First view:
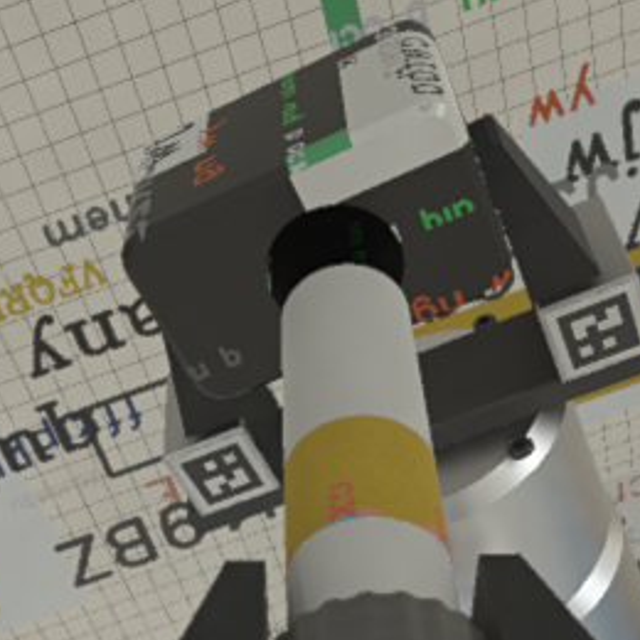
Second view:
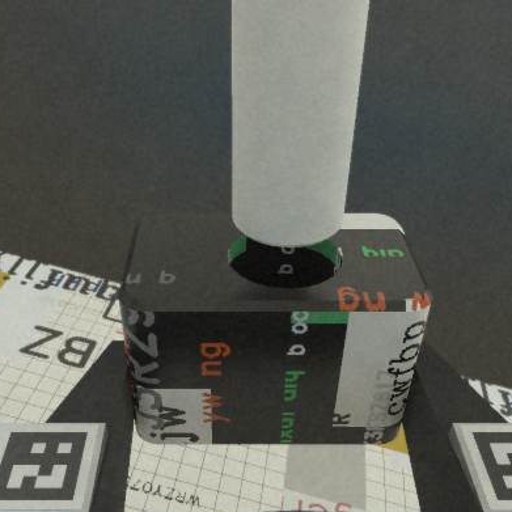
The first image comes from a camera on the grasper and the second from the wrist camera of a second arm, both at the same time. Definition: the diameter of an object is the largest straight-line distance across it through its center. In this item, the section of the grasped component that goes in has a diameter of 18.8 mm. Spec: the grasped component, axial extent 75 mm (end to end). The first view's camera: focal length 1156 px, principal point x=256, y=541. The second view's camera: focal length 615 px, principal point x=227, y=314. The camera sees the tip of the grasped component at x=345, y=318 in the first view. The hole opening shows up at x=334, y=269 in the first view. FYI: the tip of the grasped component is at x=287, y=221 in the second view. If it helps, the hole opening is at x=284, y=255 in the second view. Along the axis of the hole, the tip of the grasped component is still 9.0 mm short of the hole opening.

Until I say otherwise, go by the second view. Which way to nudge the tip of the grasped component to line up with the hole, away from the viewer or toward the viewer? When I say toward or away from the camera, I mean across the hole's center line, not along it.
away
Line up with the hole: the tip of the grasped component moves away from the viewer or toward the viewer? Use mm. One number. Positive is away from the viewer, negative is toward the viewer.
3.4
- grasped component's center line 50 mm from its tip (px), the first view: x=366, y=547
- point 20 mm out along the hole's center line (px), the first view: x=342, y=340
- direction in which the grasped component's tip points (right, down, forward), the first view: [0.01, -0.67, 0.74]
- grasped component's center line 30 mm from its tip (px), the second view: x=297, y=34
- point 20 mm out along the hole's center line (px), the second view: x=291, y=152
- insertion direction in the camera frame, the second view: [0.00, 0.79, 0.61]
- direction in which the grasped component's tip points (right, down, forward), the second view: [0.01, 0.80, 0.60]
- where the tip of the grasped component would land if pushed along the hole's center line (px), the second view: x=284, y=265
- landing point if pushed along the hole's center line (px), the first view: x=341, y=287
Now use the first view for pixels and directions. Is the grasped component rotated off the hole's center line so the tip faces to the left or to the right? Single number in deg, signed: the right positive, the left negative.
0
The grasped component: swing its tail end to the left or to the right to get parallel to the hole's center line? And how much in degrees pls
0°
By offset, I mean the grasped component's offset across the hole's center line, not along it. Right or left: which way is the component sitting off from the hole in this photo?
right
